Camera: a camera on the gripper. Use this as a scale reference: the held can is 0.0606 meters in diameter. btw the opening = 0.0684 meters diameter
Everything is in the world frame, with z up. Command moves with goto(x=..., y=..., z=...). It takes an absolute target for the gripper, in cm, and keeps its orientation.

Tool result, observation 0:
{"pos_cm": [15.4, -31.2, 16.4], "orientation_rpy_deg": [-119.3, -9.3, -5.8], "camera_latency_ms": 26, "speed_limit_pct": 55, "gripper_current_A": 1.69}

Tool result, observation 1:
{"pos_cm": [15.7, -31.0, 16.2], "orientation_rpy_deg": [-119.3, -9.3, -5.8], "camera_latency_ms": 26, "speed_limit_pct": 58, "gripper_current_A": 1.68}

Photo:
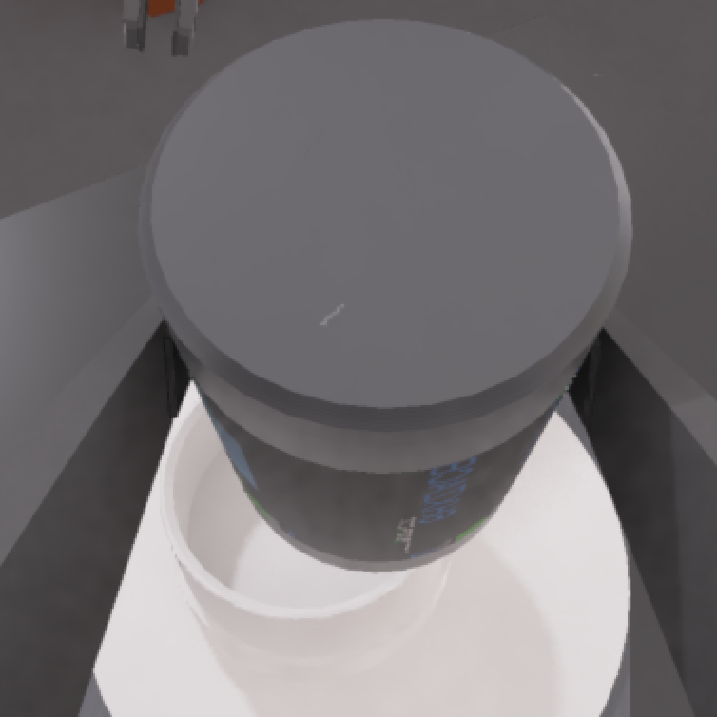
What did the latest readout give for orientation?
[-119.3, -9.3, -5.8]

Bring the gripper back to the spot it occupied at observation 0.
goto(x=15.4, y=-31.2, z=16.4)

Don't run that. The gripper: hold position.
goto(x=15.7, y=-31.0, z=16.2)
